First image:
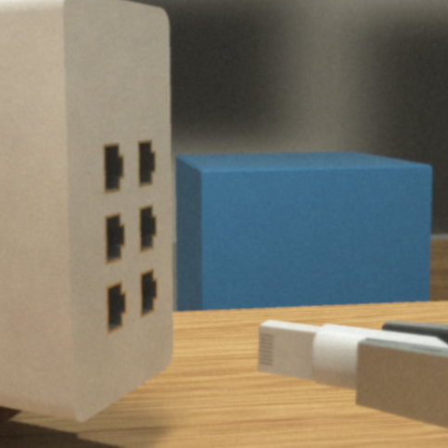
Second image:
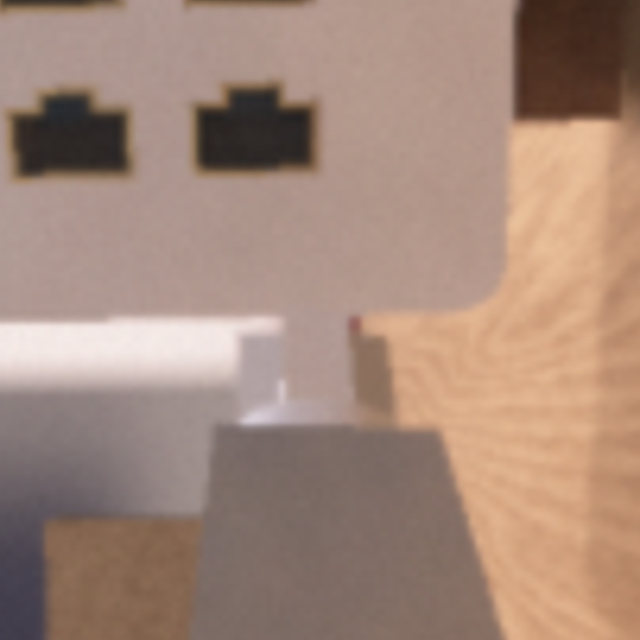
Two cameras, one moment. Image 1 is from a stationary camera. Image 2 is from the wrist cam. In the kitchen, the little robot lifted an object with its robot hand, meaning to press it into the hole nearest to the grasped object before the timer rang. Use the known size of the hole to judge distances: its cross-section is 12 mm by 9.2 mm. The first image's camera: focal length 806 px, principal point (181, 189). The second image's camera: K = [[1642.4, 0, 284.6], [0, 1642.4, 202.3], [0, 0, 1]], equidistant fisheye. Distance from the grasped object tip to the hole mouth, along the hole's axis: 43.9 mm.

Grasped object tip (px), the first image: (263, 345)
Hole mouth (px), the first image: (114, 307)
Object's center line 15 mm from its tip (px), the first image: (320, 353)
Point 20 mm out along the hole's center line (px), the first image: (179, 314)
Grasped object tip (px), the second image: (311, 366)
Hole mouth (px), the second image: (254, 138)
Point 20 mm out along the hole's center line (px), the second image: (253, 221)
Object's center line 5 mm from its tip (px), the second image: (312, 401)
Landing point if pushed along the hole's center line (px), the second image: (301, 151)
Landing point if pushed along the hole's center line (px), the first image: (112, 325)

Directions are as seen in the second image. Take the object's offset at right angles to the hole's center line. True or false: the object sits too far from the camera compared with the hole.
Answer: True
